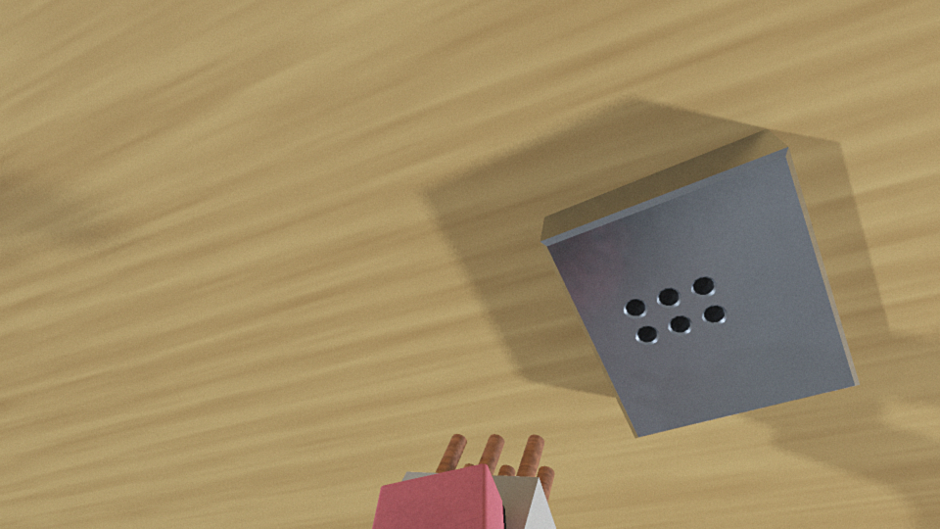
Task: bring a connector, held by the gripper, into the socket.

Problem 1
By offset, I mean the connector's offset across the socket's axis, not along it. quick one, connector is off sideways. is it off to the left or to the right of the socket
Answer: to the left
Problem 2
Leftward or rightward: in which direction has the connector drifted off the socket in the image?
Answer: Leftward
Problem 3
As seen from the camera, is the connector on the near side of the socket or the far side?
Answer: far
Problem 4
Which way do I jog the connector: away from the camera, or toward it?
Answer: toward
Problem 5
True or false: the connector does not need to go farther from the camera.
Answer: True
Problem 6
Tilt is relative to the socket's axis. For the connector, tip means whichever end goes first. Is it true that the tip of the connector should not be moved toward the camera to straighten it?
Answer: Yes
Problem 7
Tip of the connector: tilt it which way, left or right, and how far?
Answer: 9° to the left
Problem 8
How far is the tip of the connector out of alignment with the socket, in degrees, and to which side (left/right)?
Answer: 9 degrees, right
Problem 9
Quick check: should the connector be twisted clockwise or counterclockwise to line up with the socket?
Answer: counterclockwise
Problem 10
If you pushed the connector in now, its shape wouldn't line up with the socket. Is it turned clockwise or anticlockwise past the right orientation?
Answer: It's turned clockwise past it.
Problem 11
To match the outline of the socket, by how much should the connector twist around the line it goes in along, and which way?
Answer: Anticlockwise, 10°.
